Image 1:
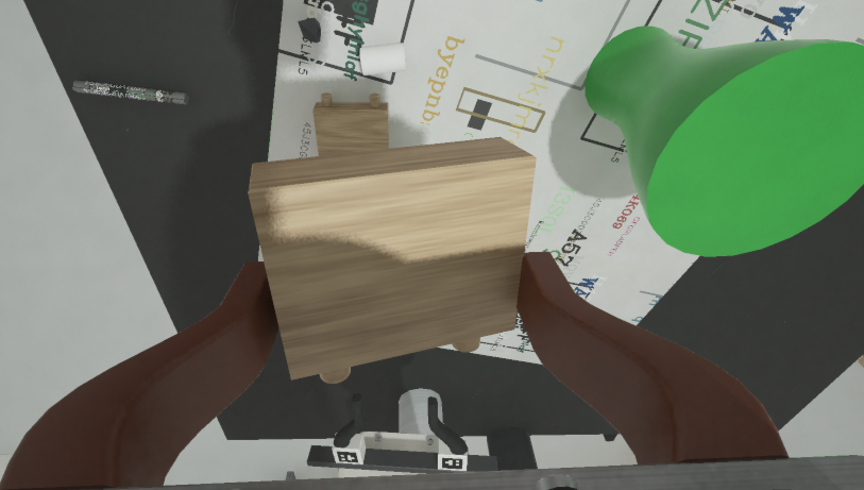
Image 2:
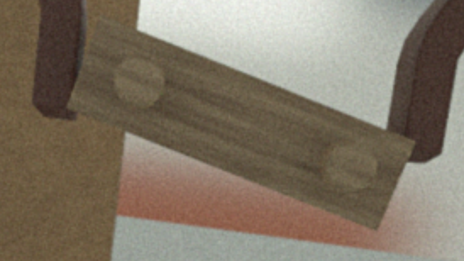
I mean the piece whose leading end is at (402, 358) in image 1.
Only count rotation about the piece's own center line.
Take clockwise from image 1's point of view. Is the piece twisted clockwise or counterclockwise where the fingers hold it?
counterclockwise
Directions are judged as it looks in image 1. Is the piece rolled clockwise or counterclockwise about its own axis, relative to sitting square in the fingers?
counterclockwise
